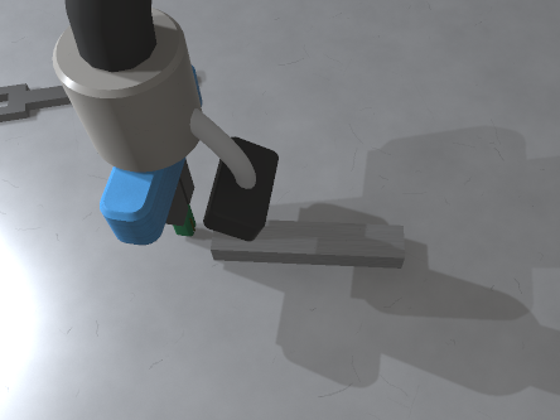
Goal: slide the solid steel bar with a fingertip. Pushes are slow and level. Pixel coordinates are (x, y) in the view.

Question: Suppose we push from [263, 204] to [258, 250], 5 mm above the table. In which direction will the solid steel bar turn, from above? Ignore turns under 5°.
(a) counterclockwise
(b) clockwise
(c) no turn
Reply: a
